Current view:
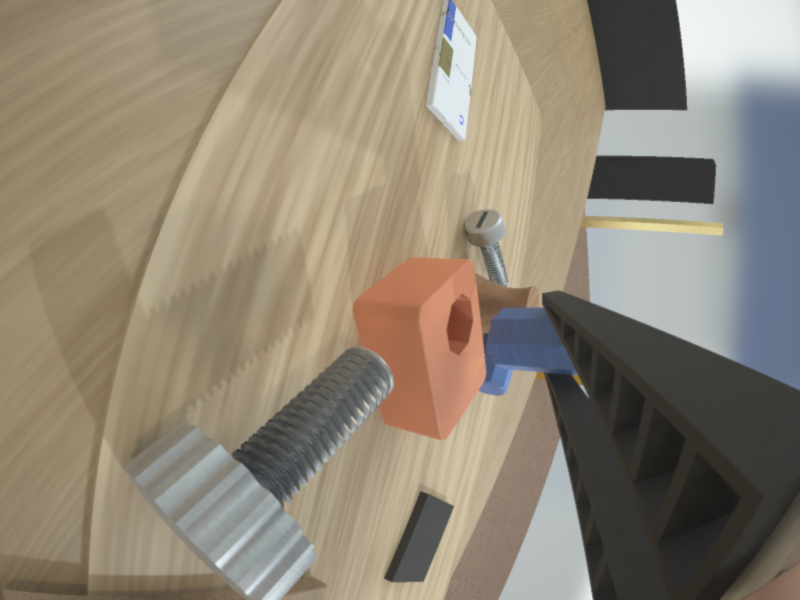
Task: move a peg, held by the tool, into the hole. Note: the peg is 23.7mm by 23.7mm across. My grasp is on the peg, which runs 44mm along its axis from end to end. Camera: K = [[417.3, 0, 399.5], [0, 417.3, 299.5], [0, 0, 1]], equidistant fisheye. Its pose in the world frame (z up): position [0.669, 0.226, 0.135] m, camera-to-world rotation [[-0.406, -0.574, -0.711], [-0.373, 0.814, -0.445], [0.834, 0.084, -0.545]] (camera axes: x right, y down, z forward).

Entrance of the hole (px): (460,324)
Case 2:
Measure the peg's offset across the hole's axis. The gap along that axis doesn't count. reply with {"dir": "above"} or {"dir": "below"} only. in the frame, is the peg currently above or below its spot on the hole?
{"dir": "below"}
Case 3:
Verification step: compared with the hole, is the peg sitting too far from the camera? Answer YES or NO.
YES
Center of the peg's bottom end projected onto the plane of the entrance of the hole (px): (466,334)
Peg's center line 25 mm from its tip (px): (556,340)
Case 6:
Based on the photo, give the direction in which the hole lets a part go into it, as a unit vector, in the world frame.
[0.00, 0.00, -1.00]
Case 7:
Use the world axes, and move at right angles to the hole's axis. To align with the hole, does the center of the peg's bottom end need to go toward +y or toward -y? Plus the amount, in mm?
+y, 0.4 mm
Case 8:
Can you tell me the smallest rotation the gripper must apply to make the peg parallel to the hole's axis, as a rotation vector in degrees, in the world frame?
[3, -15, 0]
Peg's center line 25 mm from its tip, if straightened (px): (560,346)
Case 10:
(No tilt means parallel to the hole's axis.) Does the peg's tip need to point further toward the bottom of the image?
No
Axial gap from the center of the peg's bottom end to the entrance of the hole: 16.7 mm
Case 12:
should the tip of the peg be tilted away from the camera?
no
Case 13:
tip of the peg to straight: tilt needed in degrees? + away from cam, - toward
-14°
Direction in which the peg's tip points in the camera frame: [-0.68, 0.02, 0.73]
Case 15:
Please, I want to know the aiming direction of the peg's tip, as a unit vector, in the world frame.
[-0.25, -0.05, -0.97]
